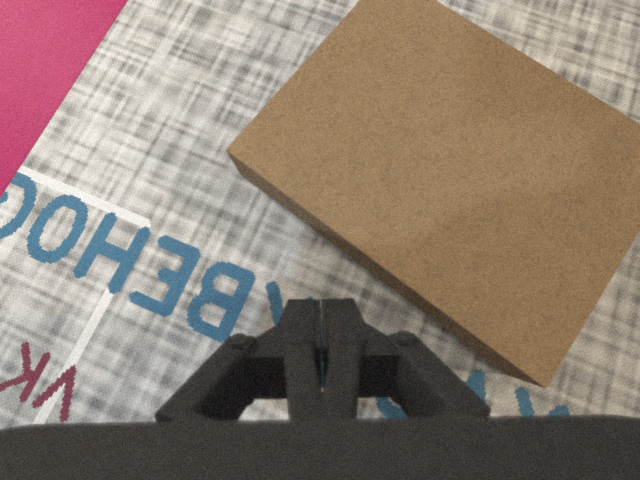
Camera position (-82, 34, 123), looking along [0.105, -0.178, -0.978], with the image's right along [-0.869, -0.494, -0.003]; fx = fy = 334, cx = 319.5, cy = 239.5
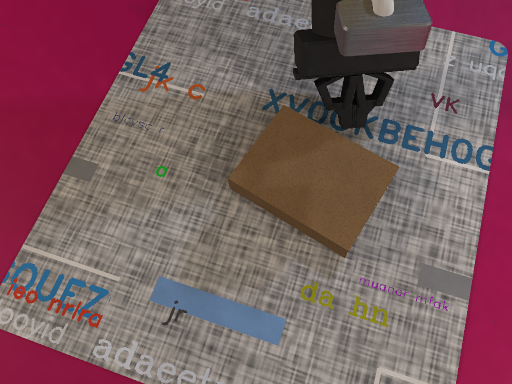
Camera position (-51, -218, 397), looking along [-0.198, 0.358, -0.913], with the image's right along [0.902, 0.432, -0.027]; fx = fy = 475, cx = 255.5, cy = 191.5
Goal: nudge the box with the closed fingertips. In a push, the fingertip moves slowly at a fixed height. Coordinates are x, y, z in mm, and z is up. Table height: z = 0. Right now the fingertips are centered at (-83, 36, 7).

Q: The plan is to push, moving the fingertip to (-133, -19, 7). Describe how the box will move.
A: It slides, and turns counterclockwise by about 35° (seen from above).

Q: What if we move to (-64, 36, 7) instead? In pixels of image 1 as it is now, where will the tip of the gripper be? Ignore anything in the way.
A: (273, 289)
